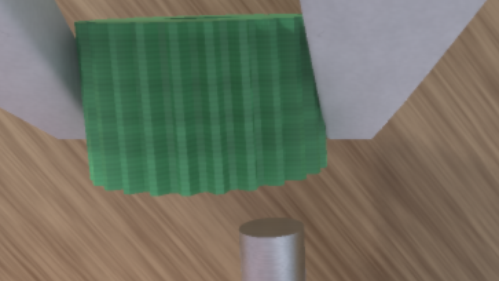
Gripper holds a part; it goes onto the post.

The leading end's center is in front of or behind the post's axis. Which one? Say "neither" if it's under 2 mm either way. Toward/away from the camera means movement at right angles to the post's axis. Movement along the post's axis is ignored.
in front
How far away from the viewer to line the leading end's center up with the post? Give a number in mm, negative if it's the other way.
3.2
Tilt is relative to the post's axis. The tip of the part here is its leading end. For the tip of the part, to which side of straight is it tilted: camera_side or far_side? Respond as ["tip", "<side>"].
["tip", "camera_side"]
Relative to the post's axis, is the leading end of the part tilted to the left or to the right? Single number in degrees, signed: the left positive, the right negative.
-1
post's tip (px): (271, 227)
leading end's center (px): (212, 168)
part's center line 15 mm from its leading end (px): (204, 56)
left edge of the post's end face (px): (238, 229)
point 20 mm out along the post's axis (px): (265, 88)
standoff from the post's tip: 9.9 mm
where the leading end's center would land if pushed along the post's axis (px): (216, 237)
